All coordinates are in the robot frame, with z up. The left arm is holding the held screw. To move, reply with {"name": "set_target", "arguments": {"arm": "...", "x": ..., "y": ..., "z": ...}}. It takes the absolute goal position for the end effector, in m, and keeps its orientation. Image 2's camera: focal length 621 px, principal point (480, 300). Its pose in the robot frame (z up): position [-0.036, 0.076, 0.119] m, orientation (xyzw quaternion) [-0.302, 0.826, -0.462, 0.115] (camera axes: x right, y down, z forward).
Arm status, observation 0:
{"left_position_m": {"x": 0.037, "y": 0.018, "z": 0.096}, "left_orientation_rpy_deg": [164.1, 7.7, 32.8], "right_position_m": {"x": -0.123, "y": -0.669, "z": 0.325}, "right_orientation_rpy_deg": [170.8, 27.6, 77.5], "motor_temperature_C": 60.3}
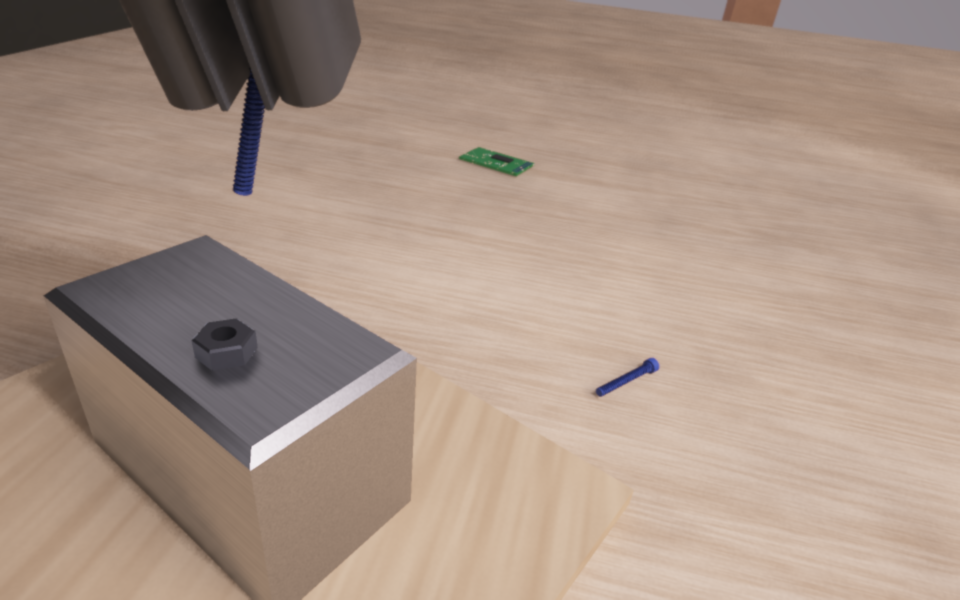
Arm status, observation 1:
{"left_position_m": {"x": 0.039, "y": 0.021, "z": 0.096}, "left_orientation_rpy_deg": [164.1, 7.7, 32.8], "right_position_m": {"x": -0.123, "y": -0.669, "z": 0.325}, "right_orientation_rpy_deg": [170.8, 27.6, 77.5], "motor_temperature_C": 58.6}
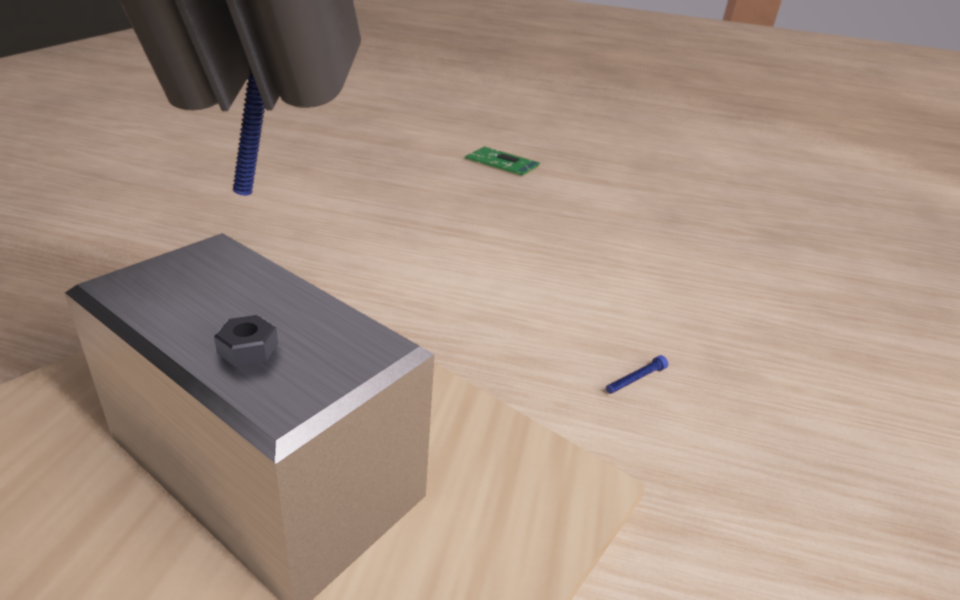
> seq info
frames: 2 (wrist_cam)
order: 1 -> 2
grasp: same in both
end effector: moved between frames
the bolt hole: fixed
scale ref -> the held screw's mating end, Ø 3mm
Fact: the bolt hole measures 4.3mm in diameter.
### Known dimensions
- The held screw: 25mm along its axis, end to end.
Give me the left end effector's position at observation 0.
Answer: {"x": 0.037, "y": 0.018, "z": 0.096}
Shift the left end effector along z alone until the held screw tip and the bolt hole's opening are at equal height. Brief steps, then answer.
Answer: Now at {"x": 0.039, "y": 0.021, "z": 0.096}
Move by {"x": 0.000, "y": 0.000, "z": -0.026}
x: 0.039 + 0.000 = 0.039
y: 0.021 + 0.000 = 0.021
z: 0.096 - 0.026 = 0.070
Final answer: {"name": "set_target", "arguments": {"arm": "left", "x": 0.039, "y": 0.021, "z": 0.070}}
